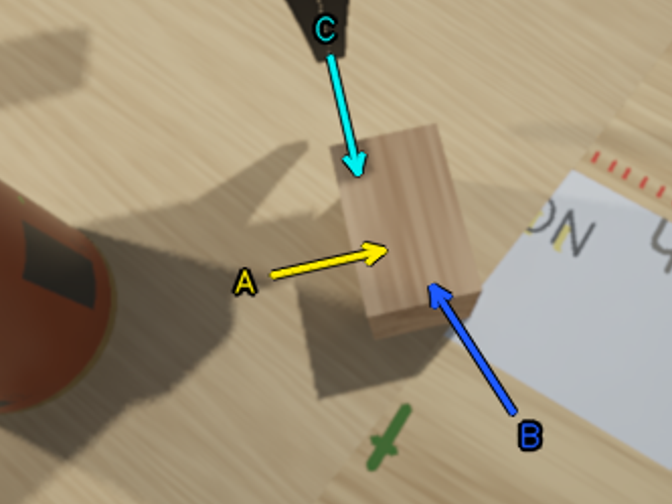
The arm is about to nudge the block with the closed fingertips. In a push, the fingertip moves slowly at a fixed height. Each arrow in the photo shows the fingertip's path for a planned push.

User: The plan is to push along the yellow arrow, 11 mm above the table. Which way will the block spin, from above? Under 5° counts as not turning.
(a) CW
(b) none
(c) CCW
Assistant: b
